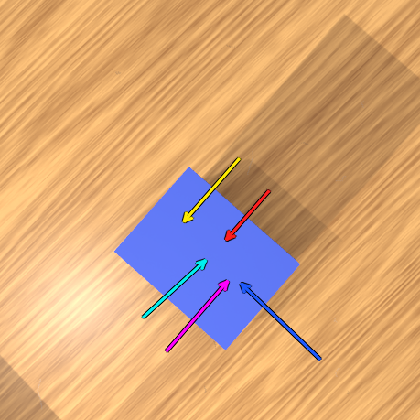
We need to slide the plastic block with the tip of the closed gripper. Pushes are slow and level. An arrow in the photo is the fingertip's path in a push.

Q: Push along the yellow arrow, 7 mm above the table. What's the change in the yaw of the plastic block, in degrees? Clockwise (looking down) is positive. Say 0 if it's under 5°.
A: -31
